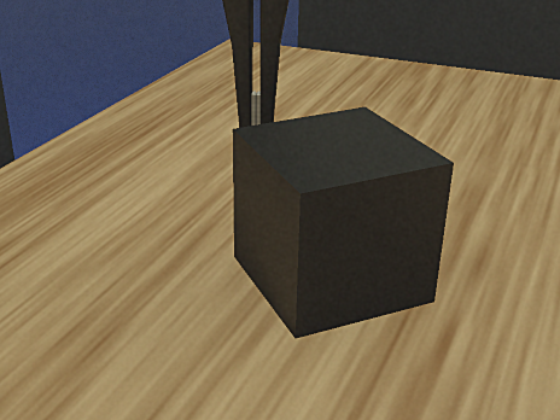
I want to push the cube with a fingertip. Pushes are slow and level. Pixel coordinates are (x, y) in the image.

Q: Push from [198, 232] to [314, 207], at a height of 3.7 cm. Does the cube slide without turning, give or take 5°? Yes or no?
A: Yes
